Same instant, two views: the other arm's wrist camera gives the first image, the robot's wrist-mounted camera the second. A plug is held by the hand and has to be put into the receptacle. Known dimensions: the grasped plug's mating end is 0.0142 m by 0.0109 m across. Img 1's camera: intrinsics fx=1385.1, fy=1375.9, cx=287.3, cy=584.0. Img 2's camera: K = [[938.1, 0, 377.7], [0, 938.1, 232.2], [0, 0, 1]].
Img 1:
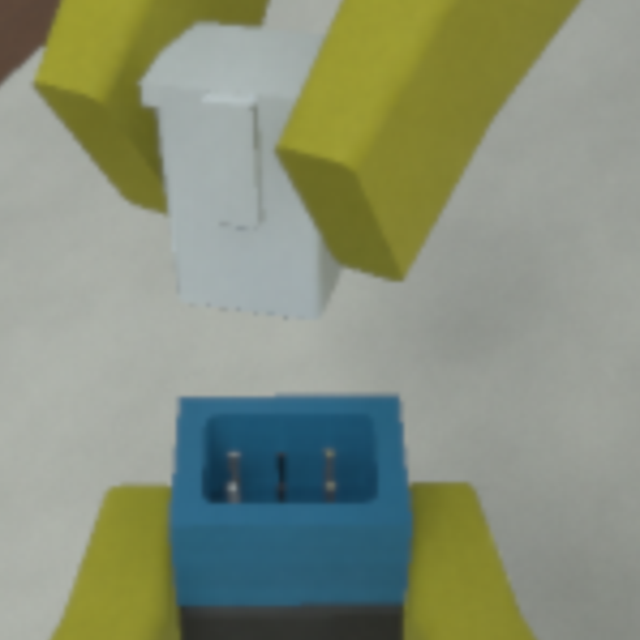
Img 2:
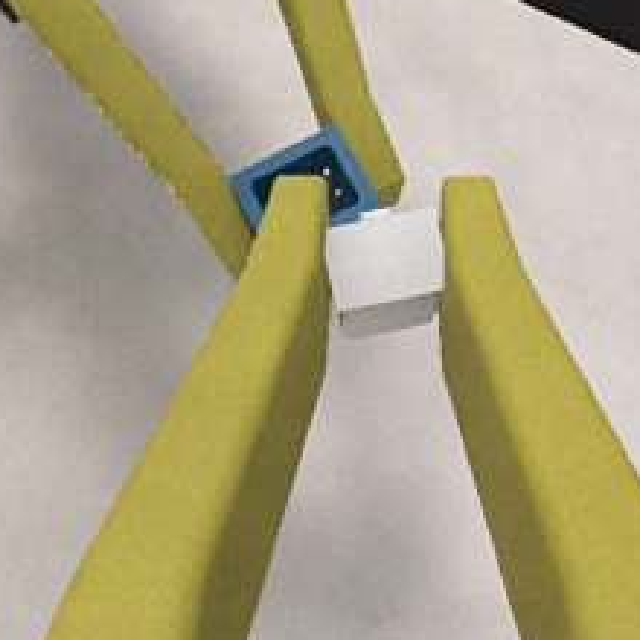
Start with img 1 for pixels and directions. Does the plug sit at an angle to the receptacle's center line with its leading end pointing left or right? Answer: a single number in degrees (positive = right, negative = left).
1
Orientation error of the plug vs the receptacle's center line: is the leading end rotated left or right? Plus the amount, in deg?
right, 1 deg
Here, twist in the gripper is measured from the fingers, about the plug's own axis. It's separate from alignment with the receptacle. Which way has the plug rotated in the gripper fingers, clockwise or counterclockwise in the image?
Counterclockwise
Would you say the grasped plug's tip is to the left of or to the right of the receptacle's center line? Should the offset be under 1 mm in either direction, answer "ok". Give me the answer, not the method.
left
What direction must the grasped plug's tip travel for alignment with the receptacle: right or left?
right
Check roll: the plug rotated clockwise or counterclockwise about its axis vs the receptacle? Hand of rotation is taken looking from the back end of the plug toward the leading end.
clockwise
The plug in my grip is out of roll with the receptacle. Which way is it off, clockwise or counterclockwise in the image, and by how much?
Clockwise, by 16°.
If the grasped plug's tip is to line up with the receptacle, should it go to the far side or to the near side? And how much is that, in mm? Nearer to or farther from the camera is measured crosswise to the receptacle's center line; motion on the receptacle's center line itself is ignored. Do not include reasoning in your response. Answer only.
near side, 22 mm
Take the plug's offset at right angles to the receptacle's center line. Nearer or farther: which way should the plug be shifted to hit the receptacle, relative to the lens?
Nearer
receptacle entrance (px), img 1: [289, 457]
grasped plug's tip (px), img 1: [263, 280]
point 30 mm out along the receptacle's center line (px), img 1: [286, 140]
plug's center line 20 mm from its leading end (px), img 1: [252, 84]
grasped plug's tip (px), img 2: [382, 298]
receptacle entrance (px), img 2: [305, 192]
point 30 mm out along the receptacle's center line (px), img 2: [286, 116]
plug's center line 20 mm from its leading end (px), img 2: [385, 263]
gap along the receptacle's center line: 3 mm
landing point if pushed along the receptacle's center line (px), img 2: [382, 302]
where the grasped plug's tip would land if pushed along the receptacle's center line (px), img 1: [263, 305]
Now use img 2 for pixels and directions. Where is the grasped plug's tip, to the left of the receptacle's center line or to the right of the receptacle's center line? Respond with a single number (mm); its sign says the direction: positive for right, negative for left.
10
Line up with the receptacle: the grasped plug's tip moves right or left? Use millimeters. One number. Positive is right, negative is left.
-10
